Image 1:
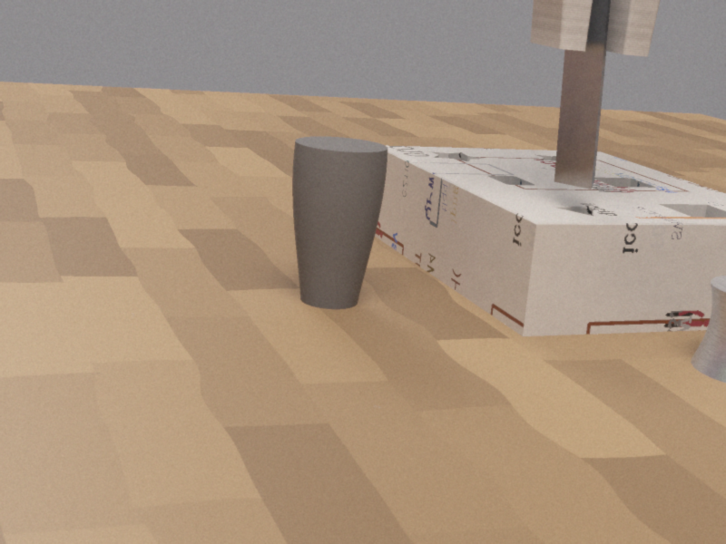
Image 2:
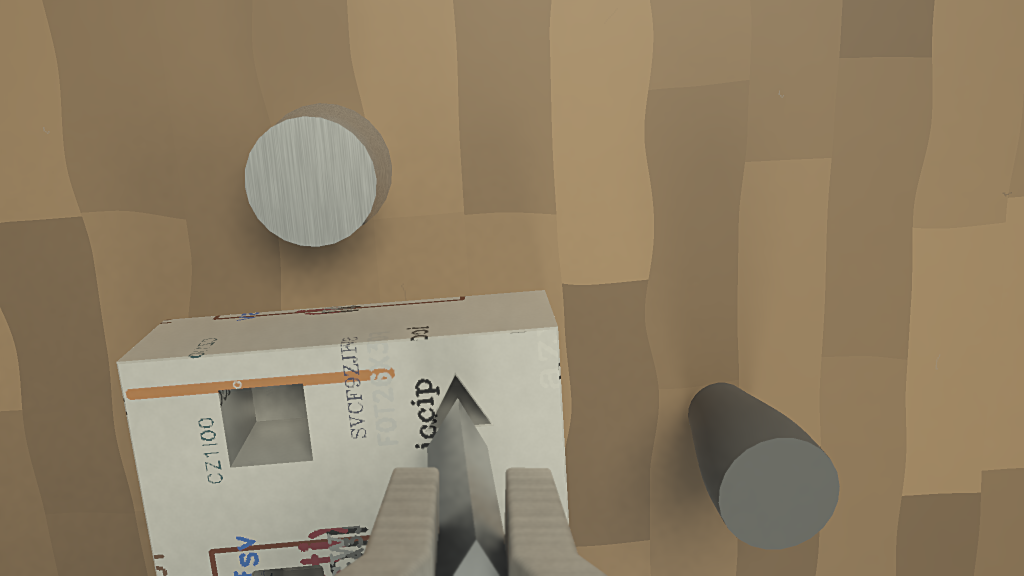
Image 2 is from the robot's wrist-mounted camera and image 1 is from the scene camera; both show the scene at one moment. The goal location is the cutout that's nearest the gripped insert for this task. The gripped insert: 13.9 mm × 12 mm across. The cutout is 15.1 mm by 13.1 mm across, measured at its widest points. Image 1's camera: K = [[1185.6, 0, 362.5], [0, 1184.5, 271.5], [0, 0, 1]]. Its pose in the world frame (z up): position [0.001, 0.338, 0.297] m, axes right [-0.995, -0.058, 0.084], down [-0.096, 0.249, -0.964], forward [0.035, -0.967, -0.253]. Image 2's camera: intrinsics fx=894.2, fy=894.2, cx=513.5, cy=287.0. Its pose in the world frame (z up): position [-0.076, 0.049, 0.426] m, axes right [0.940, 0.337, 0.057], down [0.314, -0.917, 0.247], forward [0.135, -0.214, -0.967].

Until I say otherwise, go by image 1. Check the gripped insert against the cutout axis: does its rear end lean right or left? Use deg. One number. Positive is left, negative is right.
2.5

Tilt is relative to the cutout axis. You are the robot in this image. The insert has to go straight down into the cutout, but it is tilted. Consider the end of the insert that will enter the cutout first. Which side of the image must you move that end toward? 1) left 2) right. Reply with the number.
1

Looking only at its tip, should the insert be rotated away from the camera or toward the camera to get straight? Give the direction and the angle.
Toward the camera, 1.6°

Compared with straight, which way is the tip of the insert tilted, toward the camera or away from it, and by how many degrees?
Away from the camera, 1.6°

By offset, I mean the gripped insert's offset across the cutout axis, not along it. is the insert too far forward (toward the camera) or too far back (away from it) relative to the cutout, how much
too far back, 1.8 mm

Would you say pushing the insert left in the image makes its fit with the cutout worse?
Yes

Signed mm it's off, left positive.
0.8 mm

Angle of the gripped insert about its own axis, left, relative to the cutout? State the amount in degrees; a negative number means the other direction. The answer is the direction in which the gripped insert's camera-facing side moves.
5.1

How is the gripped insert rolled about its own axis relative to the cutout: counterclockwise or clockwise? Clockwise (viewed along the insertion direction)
clockwise

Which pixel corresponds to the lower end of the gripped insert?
(579, 184)

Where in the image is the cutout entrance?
(579, 209)

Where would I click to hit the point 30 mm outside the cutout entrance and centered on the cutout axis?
(591, 113)

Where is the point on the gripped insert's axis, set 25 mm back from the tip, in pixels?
(586, 103)

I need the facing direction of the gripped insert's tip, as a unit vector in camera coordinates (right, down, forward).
[-0.04, 0.96, 0.27]

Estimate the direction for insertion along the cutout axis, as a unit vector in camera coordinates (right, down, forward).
[-0.08, 0.96, 0.25]

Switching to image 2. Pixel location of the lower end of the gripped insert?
(457, 430)

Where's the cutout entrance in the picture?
(458, 409)

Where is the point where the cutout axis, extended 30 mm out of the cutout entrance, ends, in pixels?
(457, 465)

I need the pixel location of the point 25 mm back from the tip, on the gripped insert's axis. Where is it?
(463, 479)

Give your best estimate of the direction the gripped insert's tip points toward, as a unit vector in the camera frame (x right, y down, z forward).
[-0.11, -0.24, 0.96]

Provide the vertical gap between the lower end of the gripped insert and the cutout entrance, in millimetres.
7.7

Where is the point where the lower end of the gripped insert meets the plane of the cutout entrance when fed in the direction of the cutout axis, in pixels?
(457, 417)

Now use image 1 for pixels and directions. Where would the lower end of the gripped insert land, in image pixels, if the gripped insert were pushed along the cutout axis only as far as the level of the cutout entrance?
(576, 208)
